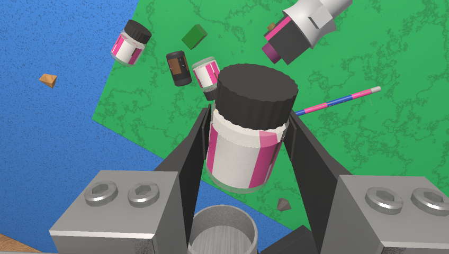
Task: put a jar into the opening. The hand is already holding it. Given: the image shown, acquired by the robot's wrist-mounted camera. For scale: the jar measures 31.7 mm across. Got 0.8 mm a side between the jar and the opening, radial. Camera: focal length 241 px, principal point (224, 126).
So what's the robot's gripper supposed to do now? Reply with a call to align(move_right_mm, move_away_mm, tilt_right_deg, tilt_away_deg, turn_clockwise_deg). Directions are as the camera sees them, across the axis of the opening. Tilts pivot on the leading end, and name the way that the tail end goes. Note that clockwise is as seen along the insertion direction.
align(-8.1, -12.6, -8, 12, 0)
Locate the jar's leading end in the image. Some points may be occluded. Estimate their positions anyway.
(237, 169)
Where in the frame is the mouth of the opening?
(221, 230)
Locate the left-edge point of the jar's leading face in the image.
(209, 166)
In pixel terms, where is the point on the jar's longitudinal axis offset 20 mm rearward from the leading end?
(244, 138)
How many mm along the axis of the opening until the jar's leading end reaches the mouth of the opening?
27.7 mm
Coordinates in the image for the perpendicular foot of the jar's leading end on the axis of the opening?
(220, 186)
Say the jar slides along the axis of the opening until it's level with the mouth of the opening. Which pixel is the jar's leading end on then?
(236, 211)
